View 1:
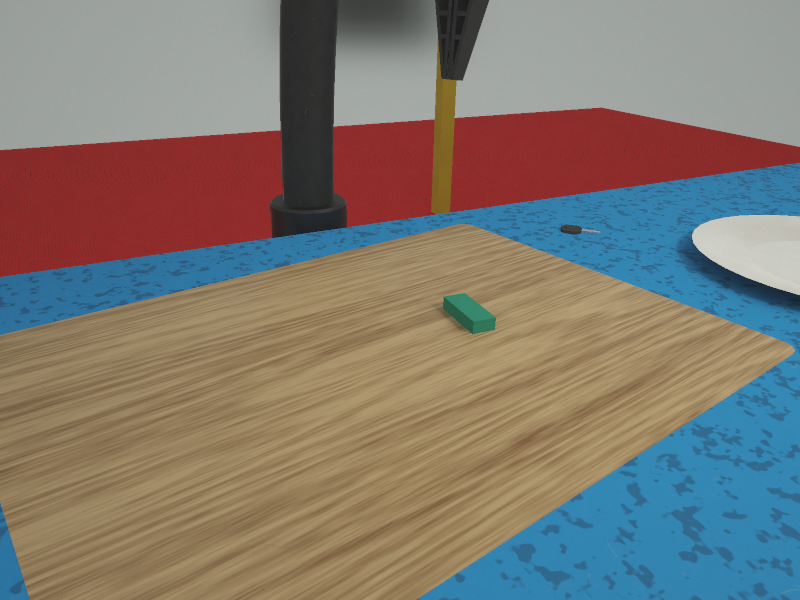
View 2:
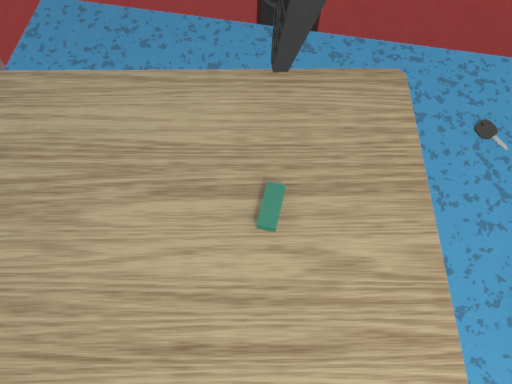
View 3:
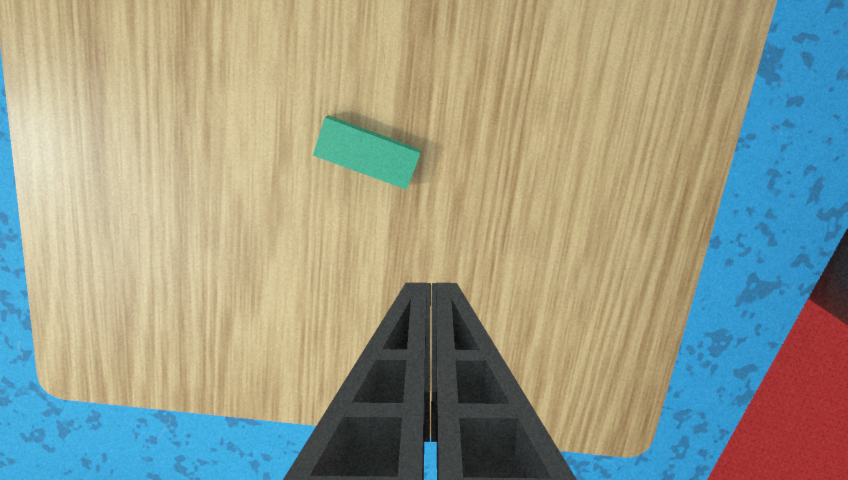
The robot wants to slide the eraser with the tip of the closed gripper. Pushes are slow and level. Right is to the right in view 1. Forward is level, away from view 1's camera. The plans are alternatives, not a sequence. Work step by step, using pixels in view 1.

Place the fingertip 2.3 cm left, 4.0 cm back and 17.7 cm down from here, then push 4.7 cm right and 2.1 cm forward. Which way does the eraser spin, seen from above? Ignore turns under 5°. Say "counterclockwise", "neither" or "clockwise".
Center of mass: [468, 312]
Path: [415, 318] to [472, 308]
Looking along the push, its line passes 0.5 cm left of the center of mass.
Pushing on the left turns it clockwise.
Answer: clockwise

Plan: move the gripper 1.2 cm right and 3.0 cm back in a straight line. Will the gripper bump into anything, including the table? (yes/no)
Path of the gripper's tip: [452, 79] to [473, 84]
Height above the table: 18.3 cm to 18.3 cm
Nothing is in the way.
Answer: no
